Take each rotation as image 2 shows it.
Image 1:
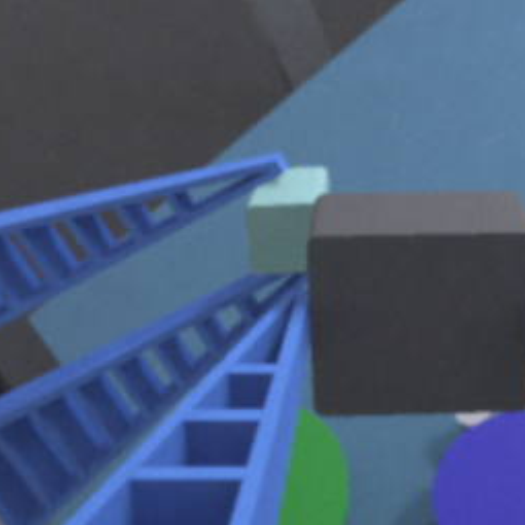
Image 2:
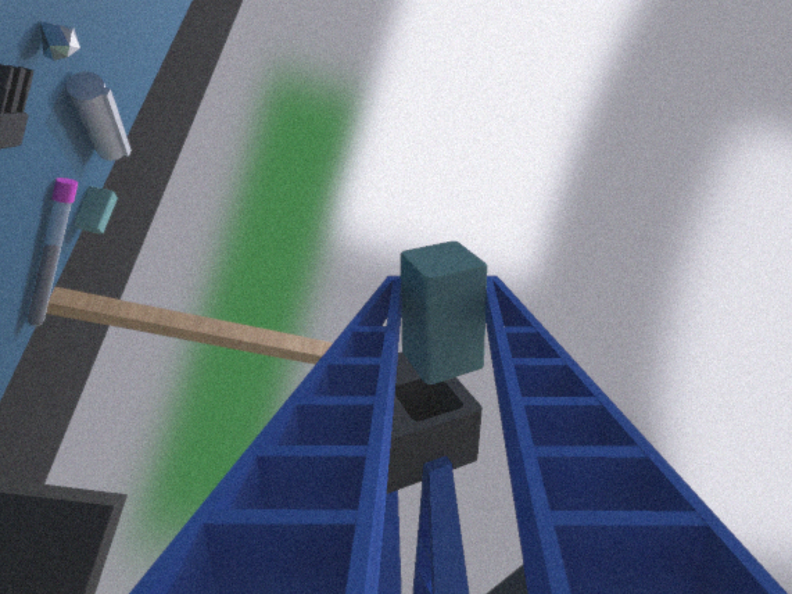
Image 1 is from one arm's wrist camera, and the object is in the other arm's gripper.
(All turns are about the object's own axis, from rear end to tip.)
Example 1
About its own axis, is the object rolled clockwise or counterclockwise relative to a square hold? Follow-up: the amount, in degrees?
26 deg counterclockwise
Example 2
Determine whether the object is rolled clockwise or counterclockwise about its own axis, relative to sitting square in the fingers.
counterclockwise
